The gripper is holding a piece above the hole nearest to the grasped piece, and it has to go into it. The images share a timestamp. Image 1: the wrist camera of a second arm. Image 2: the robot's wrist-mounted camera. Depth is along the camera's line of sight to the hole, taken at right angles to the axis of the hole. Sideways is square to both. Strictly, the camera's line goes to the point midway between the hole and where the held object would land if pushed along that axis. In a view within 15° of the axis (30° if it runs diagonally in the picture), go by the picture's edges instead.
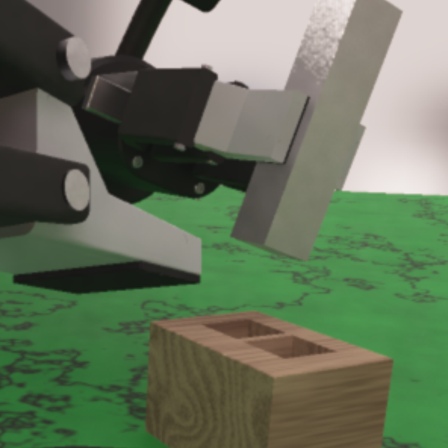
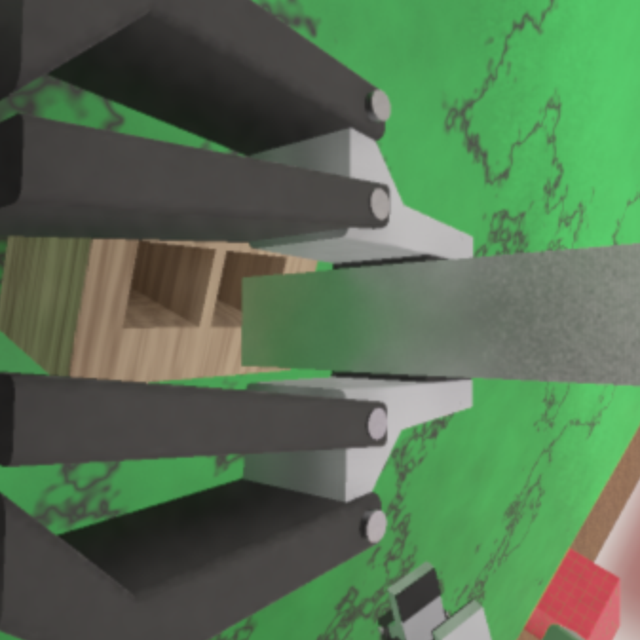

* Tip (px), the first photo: (267, 249)
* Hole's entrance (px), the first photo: (243, 328)
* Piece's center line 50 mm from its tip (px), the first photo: (319, 110)
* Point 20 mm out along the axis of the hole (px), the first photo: (247, 275)
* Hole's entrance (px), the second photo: (171, 287)
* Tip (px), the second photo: (274, 323)
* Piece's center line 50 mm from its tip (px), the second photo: (454, 320)
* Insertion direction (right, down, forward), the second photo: [-0.74, -0.33, 0.58]
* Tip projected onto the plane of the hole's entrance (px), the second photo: (201, 285)
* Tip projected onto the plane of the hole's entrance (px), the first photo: (260, 334)
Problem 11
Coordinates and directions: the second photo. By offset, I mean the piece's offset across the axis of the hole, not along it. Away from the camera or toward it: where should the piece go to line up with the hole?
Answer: Toward it
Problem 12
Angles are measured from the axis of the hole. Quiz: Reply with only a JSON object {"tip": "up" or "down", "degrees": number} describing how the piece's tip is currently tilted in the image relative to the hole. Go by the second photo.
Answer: {"tip": "down", "degrees": 19}
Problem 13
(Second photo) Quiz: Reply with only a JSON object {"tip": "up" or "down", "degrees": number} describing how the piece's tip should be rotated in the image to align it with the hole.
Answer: {"tip": "up", "degrees": 19}
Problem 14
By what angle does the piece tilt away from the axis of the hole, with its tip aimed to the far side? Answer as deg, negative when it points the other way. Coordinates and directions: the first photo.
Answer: -13
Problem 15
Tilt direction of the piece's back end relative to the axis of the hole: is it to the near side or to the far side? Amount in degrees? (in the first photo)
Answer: Far side, 13 degrees
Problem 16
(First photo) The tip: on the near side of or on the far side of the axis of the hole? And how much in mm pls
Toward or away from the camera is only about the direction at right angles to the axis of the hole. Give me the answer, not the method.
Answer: Near side, 6 mm
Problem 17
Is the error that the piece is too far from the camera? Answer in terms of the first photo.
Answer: No
